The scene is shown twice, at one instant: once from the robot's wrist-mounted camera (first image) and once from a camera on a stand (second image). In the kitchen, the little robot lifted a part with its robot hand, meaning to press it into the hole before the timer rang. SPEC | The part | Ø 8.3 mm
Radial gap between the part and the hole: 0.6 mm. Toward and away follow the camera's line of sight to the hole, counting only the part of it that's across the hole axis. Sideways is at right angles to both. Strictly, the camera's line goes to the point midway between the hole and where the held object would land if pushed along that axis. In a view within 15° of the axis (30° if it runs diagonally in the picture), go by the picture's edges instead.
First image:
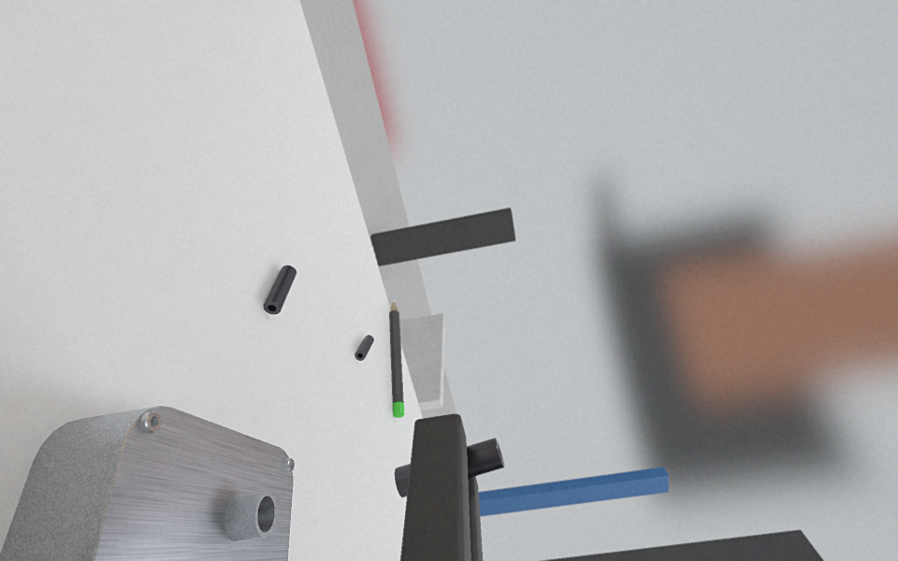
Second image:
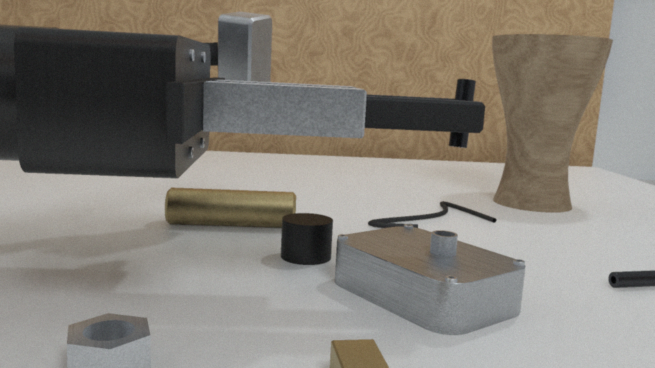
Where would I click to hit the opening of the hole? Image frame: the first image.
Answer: (266, 513)
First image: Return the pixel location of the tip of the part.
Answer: (399, 482)
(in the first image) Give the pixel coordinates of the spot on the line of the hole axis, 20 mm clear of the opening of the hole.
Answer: (331, 504)
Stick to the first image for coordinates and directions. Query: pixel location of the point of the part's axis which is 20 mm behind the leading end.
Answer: (465, 462)
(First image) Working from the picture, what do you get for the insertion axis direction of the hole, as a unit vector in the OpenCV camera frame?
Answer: [-0.98, 0.18, 0.09]
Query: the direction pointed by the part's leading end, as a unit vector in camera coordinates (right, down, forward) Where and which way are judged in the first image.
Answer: [-0.95, 0.31, 0.07]
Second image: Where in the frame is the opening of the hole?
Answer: (444, 233)
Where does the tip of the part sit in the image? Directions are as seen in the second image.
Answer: (457, 147)
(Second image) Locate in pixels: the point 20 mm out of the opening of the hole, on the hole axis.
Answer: (448, 191)
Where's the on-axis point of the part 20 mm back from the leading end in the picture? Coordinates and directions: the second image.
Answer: (463, 103)
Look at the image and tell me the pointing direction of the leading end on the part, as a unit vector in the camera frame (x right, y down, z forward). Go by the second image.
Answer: [-0.12, 0.99, 0.06]
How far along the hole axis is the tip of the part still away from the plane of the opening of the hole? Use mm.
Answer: 40.5 mm
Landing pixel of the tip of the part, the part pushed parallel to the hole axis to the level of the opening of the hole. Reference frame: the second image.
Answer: (449, 232)
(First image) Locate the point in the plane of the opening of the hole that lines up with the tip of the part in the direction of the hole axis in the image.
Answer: (267, 500)
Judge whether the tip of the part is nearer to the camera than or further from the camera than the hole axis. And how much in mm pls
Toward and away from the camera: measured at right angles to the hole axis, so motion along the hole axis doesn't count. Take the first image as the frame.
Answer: 0.6 mm further
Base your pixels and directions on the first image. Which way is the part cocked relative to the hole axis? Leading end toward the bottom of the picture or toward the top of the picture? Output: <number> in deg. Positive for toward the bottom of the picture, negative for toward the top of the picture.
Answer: 8
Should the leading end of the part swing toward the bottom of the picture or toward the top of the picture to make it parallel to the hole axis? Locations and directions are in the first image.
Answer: Up
